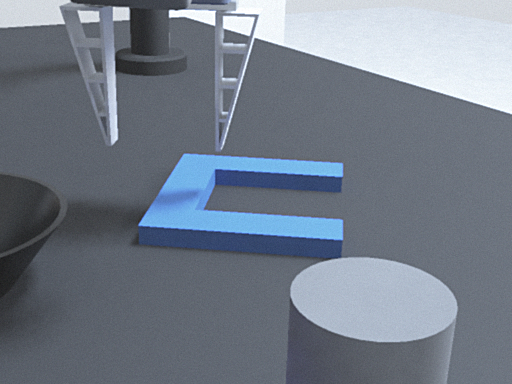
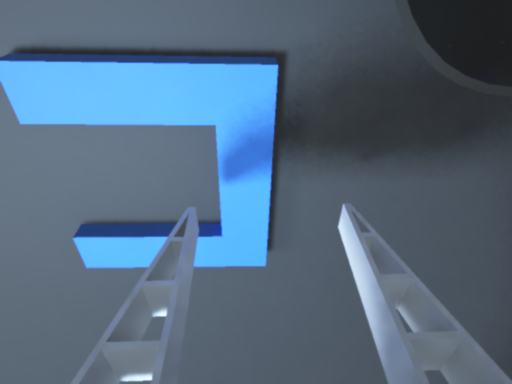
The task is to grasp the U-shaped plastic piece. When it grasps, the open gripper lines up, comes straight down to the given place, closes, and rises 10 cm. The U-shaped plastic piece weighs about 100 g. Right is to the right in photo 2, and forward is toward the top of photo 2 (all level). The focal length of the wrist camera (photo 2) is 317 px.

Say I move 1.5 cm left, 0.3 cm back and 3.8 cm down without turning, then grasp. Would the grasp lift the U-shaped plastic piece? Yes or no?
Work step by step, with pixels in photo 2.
Open fingertips: (179, 180) and (297, 177)
Their height above the table: 0.6 cm
Way in: clear.
The fingers overlap it by 0.7 cm from their tips.
Width at the pads: 2.9 cm
Once gripped, the pads press on it head-on.
Weight: about 100 g
Center of mass: (183, 181), 3.6 cm horizontally from the middle of where it's gripped
The pads can hold that.
Answer: Yes

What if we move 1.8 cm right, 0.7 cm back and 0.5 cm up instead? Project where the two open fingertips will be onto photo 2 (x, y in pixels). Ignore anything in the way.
(236, 236) and (378, 232)

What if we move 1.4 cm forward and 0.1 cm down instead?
(193, 194) and (345, 191)
